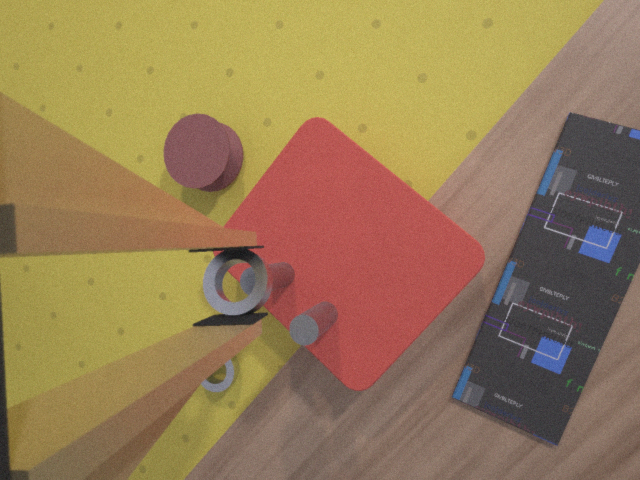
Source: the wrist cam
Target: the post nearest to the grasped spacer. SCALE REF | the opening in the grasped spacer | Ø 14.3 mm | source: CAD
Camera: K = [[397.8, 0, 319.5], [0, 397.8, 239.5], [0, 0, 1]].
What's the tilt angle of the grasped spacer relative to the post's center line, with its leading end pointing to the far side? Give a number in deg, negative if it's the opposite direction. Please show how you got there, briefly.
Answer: Leading end at (241, 283)
10 mm back along its center line: (230, 279)
If it were straight, that would be at (227, 286)
The difference has a component of 3.8 px to the near side
At about 2.8 px/mm, that's 3.8 / 2.8 = 1.4 mm
Its tail end leans asin(1.4 / 10) = 8° that way, so its leading end points to the far side
Answer: 8
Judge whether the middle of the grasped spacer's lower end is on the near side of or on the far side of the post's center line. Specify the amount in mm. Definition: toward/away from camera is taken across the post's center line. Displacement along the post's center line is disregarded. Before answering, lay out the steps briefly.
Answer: Leading end at (241, 283), post at (253, 281)
Gap along the axis ≈ 11.0 mm
Pushed straight on, it lands at (255, 280)
Its miss has a component of 2.0 px to the near side
Scale that way ≈ 2.46 px/mm
Offset = 2.0 / 2.46 = 0.8 mm
Answer: Near side, 0.8 mm
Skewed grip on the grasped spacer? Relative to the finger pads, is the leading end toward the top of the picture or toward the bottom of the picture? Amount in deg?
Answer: Down, 13°
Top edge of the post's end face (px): (250, 267)
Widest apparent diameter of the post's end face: 30 px
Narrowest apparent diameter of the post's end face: 27 px
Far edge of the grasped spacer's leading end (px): (211, 289)
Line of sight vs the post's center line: 25°
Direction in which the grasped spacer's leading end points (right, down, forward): [0.18, 0.23, 0.96]
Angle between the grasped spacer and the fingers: 13°
